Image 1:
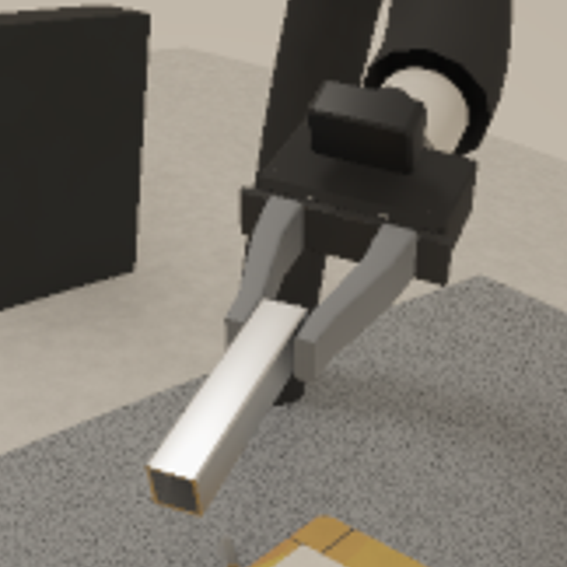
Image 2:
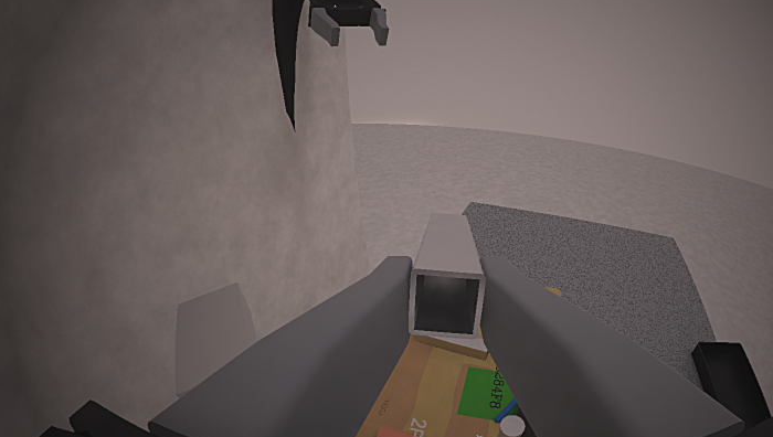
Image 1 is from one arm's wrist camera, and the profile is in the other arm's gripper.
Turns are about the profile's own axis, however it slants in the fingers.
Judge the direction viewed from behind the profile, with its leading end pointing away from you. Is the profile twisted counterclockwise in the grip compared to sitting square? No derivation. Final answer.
No
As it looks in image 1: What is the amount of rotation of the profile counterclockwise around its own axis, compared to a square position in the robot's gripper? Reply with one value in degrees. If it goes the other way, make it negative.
4.8
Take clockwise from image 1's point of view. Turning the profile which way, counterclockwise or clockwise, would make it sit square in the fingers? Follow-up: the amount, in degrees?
4.8° clockwise
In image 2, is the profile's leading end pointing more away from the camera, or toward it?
Away
